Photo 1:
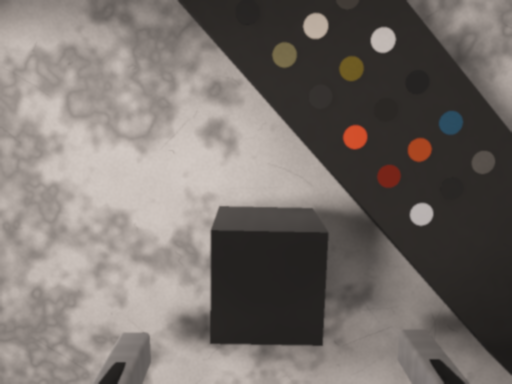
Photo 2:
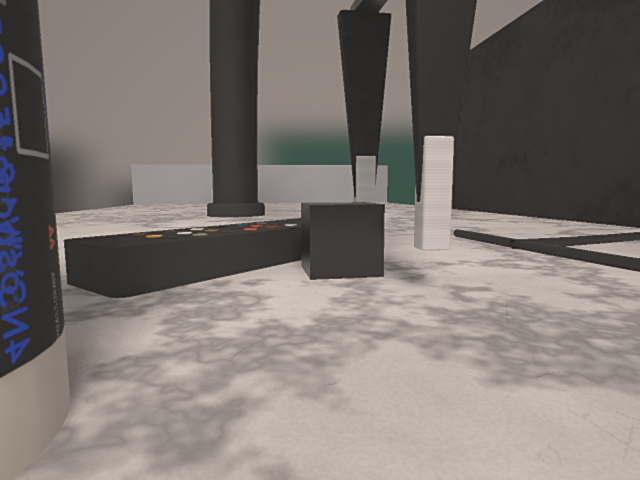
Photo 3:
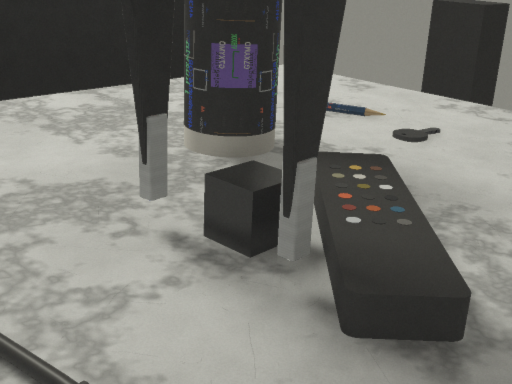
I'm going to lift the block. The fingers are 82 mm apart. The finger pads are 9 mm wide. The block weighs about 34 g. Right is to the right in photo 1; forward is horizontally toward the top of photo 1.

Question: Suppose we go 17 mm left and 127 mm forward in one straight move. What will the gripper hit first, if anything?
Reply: The remote
